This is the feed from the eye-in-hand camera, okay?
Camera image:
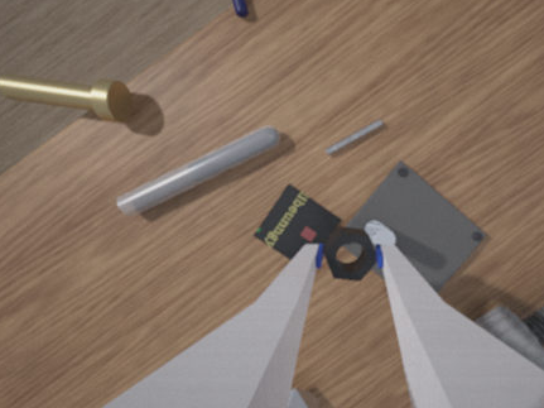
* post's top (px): [385, 240]
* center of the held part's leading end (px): [347, 249]
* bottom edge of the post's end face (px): [384, 250]
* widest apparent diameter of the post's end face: 22 px
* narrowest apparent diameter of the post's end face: 21 px
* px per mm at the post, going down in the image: 1.9
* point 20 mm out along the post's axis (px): [392, 247]

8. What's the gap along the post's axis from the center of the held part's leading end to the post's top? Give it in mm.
Unclear from nearly end-on: roughly 17 to 35 mm. A side view would help.
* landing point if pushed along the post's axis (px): [344, 236]
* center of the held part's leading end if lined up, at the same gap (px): [398, 252]
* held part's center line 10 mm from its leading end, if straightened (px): [349, 254]

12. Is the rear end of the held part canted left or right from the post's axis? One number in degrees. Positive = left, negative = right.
-5

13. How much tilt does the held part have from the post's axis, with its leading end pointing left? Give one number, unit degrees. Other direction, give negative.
+5

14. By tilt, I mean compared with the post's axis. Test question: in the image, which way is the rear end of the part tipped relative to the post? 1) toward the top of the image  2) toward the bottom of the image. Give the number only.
2

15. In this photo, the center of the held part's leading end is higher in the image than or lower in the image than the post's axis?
higher

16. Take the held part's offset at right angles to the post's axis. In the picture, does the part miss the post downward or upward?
It misses upward in the picture.

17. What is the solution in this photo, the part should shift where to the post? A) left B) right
B

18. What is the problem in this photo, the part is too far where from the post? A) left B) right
A
